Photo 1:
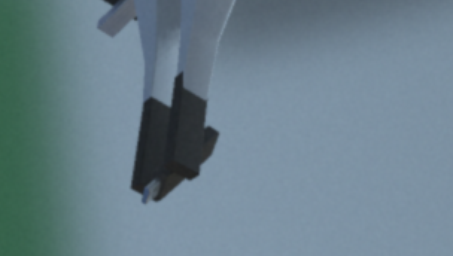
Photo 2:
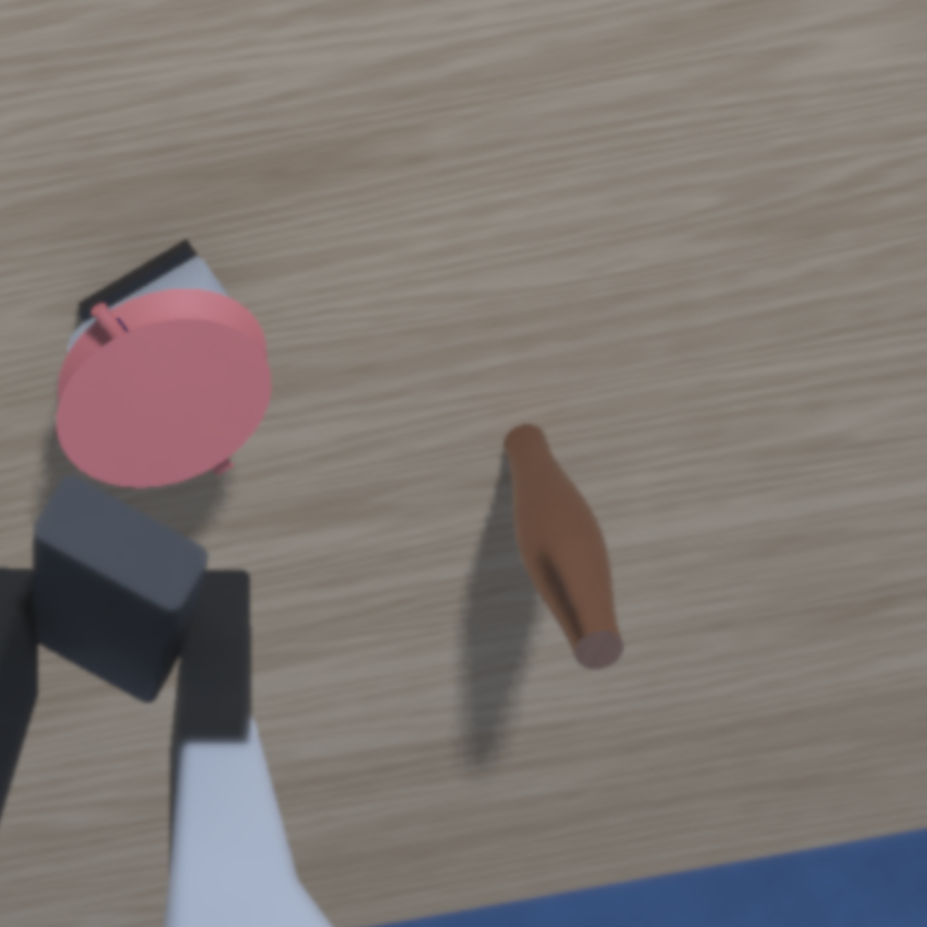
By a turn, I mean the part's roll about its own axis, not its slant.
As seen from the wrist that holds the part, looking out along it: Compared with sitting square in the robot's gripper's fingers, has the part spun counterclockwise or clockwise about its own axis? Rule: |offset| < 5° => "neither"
clockwise
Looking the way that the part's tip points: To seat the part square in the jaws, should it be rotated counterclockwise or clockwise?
counterclockwise
